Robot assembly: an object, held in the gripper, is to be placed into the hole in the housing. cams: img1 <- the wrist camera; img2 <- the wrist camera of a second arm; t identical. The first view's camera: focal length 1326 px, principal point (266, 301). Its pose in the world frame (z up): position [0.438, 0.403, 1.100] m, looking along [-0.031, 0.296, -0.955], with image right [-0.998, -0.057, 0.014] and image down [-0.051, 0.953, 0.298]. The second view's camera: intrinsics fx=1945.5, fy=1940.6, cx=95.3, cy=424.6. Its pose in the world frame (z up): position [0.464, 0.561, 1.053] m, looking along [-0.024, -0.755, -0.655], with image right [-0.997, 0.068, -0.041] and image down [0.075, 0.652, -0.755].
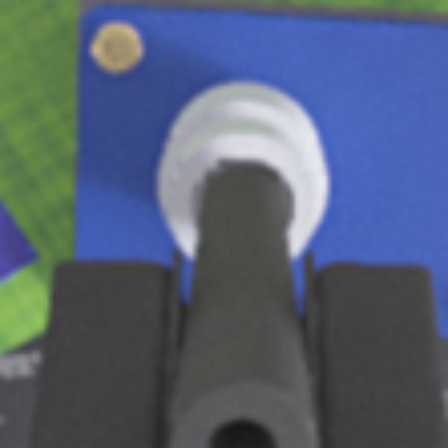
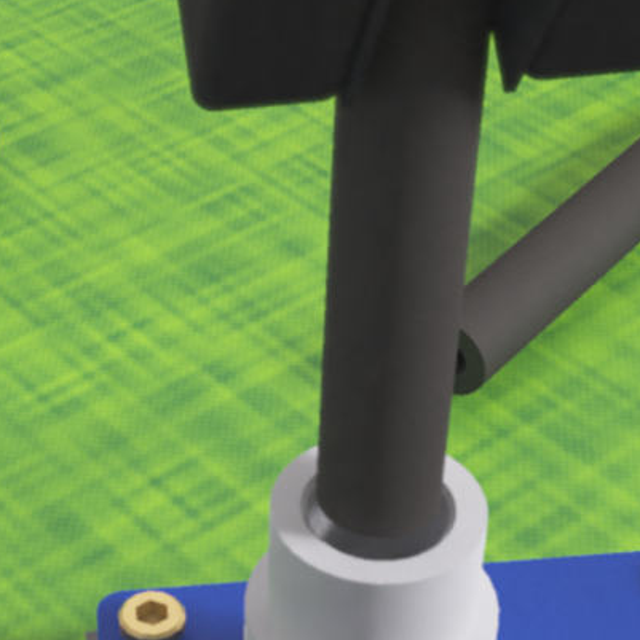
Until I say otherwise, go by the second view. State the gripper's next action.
It's lined up and straight, so guide it straight in.
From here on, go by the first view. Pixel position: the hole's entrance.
(242, 206)
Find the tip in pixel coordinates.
(242, 207)
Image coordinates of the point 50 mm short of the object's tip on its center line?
(242, 337)
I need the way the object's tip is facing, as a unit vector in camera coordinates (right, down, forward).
[-0.02, -0.30, 0.95]
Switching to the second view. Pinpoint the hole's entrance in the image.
(378, 506)
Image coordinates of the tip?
(378, 494)
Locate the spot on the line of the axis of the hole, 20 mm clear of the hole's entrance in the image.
(391, 323)
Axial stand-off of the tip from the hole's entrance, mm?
1 mm
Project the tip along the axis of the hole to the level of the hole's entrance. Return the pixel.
(377, 504)
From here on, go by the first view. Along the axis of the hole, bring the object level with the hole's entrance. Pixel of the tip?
(242, 204)
